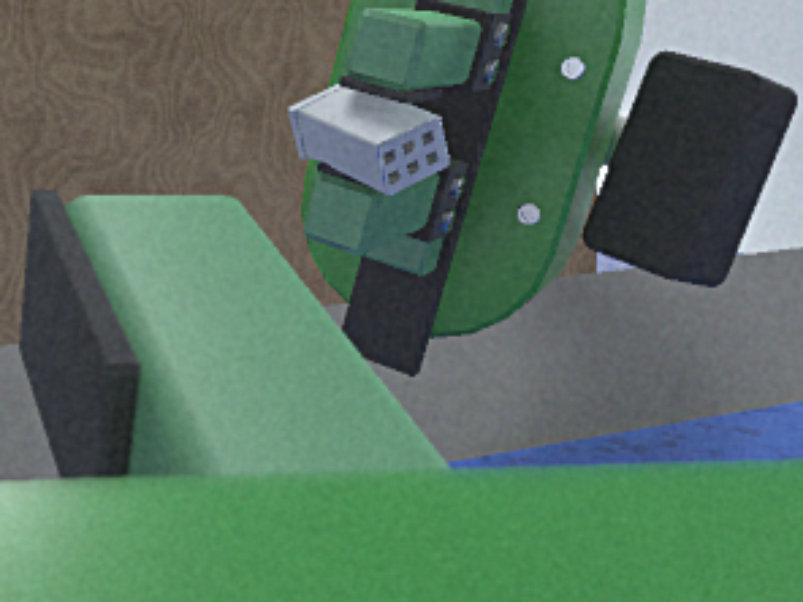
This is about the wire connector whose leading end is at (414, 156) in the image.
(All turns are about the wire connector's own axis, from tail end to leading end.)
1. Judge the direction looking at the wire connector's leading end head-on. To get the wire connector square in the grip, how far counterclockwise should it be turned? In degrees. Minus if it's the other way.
-31
